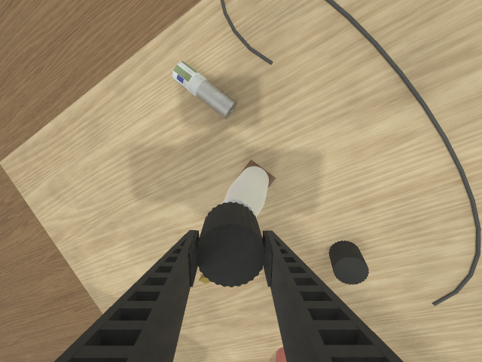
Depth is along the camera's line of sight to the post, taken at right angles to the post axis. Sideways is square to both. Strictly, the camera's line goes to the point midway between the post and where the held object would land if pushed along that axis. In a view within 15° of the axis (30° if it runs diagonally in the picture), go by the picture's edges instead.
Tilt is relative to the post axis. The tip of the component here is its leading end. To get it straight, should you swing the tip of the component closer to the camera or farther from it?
closer
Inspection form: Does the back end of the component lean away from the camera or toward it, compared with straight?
The back end leans 5.4° toward the camera.
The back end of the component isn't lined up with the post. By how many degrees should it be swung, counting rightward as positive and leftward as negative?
-10.7°
